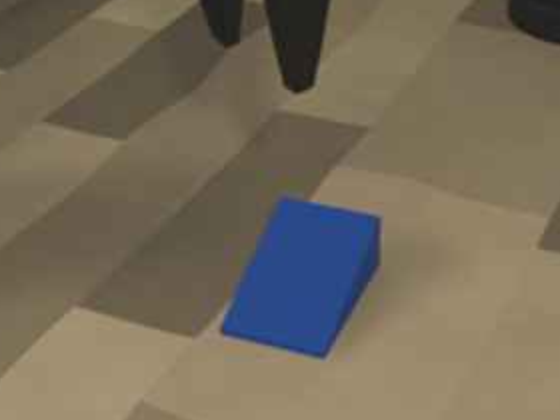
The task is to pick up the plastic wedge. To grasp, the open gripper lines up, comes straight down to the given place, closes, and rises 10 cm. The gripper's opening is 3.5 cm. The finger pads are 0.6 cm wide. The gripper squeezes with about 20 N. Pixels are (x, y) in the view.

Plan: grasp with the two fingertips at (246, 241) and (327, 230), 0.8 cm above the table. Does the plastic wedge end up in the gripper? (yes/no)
no
